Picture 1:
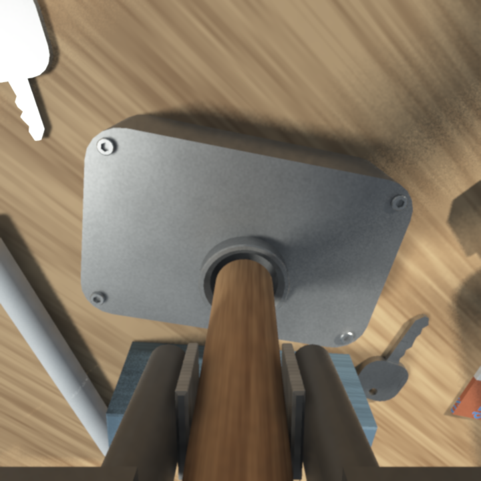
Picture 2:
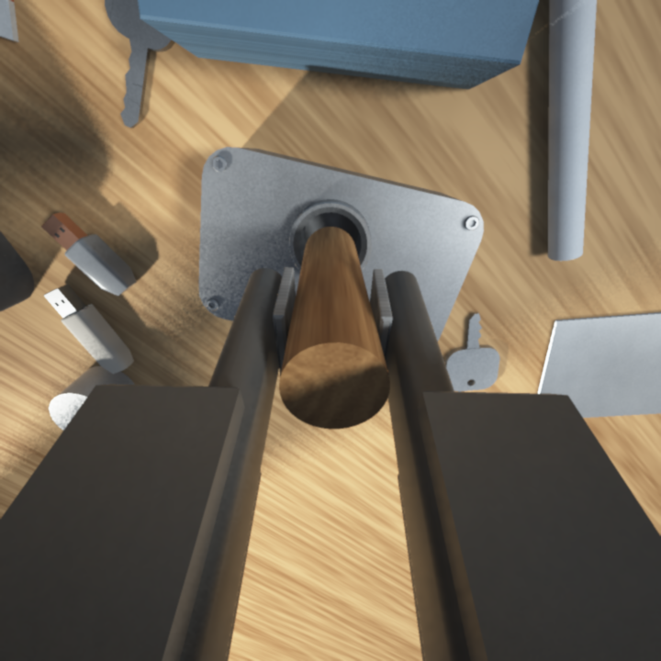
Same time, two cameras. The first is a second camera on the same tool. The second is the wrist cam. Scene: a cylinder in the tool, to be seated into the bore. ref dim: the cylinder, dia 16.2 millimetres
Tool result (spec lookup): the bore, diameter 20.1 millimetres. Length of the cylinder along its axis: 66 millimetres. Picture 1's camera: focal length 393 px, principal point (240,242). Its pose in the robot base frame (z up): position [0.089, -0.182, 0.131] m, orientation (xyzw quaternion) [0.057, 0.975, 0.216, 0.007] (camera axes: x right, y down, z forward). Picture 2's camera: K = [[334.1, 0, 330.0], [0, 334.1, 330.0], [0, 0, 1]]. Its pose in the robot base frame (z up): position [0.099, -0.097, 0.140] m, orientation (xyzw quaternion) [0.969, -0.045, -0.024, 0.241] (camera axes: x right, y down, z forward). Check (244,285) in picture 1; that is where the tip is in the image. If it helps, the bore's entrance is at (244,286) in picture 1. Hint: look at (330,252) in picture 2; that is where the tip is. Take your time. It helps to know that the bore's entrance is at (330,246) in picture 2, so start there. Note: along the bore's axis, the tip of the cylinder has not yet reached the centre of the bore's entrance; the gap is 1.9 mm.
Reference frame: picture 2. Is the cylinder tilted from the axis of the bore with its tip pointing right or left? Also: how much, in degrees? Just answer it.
left, 2 deg

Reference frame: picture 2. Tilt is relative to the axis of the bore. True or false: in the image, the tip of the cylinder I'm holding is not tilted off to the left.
False

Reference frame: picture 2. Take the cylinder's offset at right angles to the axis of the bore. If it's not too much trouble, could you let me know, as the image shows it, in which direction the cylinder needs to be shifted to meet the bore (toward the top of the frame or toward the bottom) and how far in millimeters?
Toward the top of the frame, 1.6 mm

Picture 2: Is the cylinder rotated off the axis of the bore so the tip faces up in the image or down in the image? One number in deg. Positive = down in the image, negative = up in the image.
-2
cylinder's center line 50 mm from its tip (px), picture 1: (239,431)
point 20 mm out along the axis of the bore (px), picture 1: (245,329)
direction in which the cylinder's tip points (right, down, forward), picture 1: [0.03, -0.39, 0.92]
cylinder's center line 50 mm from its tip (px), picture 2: (332,333)
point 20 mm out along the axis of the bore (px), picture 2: (328,264)
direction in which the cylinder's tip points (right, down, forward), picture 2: [-0.01, -0.50, 0.86]
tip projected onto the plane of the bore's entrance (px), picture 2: (330,251)
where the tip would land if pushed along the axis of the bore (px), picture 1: (244,281)

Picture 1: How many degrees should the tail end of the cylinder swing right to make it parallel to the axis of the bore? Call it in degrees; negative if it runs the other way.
2

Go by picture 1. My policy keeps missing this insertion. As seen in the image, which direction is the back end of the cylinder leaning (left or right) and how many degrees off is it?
Left, 2 degrees
